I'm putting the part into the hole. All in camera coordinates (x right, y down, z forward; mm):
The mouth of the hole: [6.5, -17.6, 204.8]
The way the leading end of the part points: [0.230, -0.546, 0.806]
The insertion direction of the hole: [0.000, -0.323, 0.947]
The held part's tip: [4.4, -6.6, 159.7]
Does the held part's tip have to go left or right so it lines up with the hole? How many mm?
right, 2 mm
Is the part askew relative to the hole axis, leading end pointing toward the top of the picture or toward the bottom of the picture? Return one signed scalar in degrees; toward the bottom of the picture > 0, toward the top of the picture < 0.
-15
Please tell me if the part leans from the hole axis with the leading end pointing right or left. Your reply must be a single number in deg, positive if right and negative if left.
+13
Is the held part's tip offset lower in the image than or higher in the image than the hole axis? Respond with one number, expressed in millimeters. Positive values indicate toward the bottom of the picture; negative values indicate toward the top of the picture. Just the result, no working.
-4
